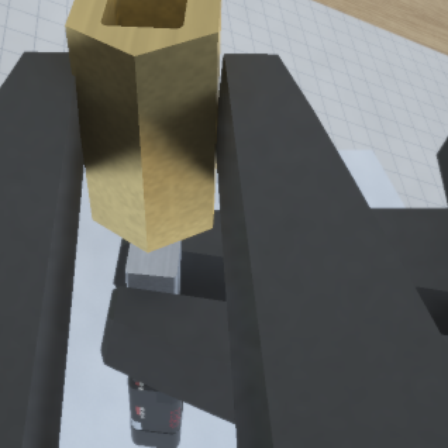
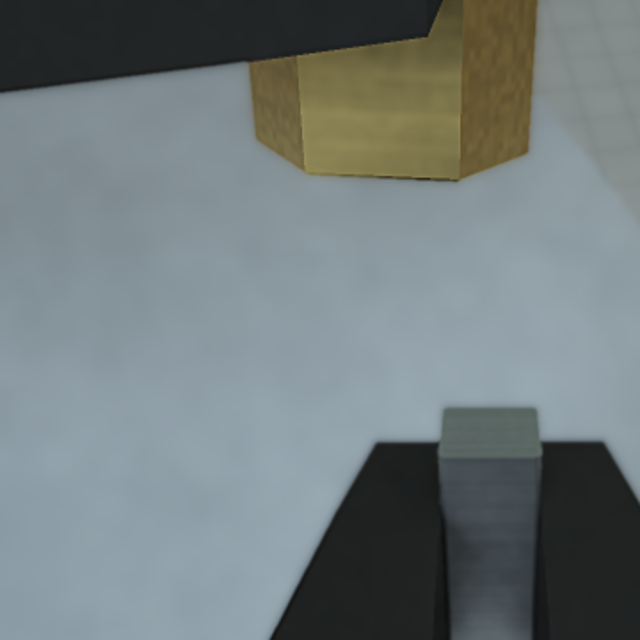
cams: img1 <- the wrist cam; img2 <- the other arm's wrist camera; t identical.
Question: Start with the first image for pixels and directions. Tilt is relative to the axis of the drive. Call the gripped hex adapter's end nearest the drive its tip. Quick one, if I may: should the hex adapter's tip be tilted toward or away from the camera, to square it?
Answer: Away

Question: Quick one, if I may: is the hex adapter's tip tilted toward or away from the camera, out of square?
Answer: Toward

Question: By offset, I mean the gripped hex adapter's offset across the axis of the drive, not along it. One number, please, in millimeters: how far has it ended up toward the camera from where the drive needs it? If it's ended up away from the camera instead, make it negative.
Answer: +7.5 mm

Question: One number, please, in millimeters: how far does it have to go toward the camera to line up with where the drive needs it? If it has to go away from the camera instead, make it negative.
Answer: -7.5 mm

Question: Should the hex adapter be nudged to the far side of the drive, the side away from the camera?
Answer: Yes
